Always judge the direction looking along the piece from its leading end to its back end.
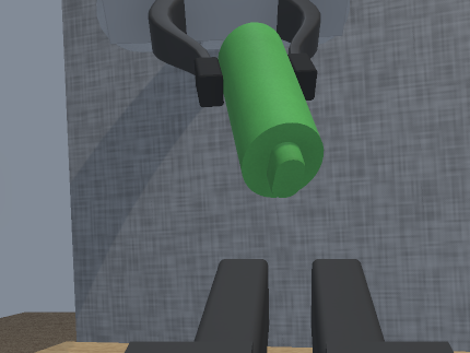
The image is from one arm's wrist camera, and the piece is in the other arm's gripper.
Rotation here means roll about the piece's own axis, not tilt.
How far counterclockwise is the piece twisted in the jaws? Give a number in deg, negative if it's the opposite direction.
-6
